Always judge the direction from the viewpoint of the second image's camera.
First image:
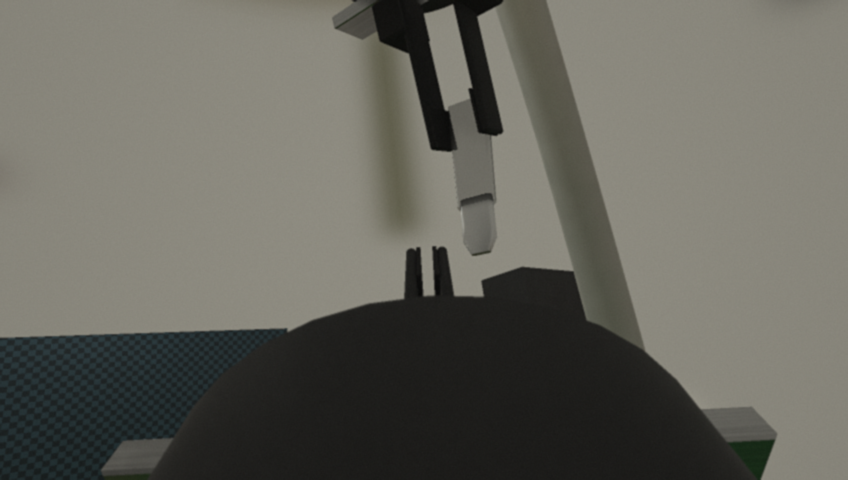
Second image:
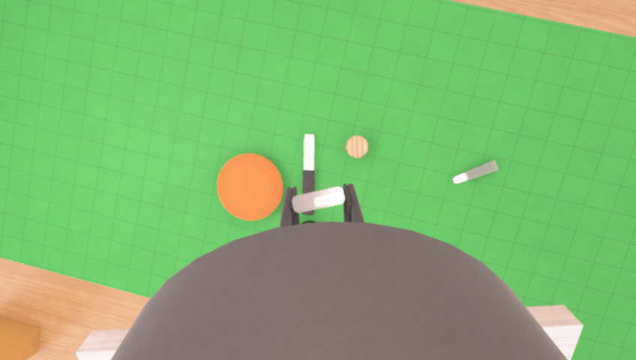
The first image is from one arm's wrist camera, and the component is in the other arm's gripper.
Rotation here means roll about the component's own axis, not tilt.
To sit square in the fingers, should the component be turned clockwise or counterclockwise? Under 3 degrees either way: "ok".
Clockwise
